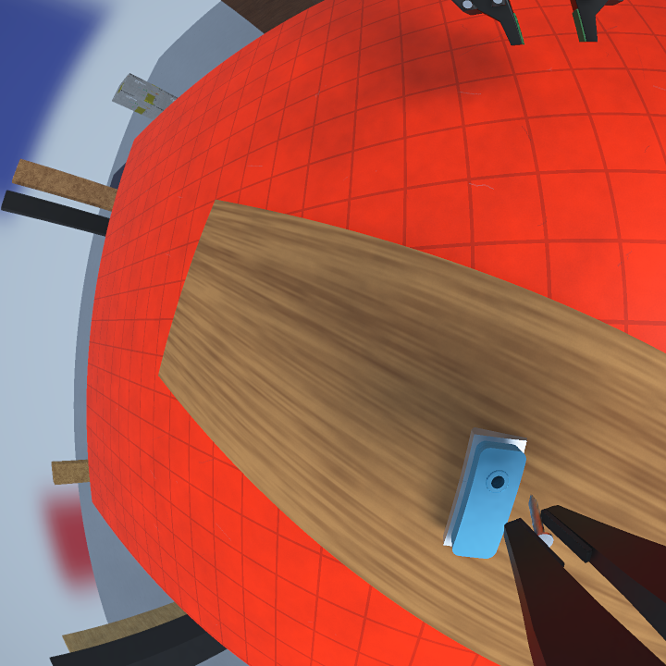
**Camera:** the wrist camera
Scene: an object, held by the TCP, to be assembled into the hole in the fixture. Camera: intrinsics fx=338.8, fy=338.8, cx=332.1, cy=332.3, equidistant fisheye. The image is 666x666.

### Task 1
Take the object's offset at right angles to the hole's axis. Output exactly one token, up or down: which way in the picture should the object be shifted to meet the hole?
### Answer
down

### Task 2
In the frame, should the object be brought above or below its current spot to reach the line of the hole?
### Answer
Below

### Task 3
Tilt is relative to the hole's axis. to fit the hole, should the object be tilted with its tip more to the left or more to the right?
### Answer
left

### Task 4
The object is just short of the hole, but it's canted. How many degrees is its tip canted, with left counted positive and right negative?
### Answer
-6°

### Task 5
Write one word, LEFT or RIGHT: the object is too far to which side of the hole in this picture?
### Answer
RIGHT

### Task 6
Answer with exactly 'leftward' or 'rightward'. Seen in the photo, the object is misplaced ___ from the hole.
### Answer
rightward

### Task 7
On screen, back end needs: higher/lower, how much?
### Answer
Higher, 12°

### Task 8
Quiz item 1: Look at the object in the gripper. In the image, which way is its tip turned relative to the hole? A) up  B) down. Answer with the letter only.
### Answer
A

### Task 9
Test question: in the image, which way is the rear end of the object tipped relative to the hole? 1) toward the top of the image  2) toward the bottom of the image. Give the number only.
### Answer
2
